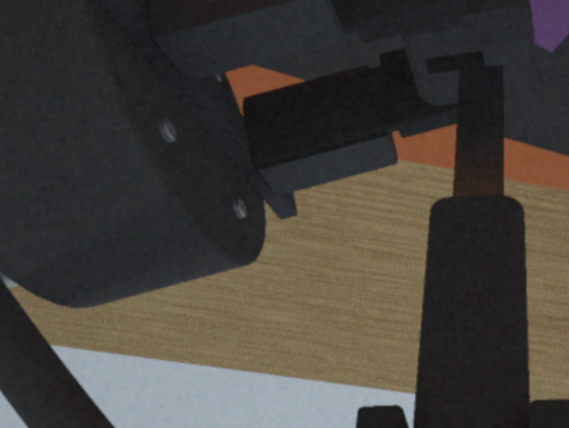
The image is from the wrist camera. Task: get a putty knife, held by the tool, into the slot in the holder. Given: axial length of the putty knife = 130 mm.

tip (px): [481, 67]
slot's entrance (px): [455, 62]
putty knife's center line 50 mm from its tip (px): [478, 214]
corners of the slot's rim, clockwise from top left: [424, 59], [482, 50], [485, 66], [428, 74]
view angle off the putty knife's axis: 31 degrees
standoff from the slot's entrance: 4.4 mm
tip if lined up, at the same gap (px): [457, 78]
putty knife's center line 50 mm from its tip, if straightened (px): [508, 264]
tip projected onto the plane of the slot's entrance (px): [479, 51]
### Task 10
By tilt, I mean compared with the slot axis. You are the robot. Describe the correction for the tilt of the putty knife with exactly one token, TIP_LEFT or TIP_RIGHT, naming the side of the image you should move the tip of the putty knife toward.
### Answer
TIP_LEFT
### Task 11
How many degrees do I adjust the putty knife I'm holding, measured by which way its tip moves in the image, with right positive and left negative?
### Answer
-6°
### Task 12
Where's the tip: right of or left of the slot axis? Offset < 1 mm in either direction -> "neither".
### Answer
right
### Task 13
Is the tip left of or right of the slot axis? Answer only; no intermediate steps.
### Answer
right
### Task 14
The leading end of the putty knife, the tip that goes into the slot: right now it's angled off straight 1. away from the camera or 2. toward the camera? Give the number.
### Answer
1
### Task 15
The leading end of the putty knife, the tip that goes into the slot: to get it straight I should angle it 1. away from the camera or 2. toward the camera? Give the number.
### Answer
2
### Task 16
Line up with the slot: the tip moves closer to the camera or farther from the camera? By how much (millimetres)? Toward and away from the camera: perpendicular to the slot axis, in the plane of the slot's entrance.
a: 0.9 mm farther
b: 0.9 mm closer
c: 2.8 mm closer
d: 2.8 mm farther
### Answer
d
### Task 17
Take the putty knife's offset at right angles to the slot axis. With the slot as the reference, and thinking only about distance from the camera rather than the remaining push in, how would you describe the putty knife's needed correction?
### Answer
Further from the camera
